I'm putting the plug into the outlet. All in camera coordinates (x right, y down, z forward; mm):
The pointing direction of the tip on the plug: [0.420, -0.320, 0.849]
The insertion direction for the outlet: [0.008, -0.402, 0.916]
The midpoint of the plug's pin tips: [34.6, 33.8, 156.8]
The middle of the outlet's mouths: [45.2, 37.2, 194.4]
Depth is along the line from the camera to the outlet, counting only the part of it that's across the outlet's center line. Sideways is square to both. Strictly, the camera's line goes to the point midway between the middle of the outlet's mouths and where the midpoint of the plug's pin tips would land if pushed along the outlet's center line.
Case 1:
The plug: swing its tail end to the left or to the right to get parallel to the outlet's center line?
Right
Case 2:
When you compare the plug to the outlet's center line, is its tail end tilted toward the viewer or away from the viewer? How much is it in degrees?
12 degrees toward
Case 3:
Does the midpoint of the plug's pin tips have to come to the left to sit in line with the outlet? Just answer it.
No
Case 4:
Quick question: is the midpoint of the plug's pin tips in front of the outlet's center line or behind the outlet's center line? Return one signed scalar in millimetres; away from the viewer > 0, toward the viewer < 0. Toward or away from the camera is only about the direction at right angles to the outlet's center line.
-21
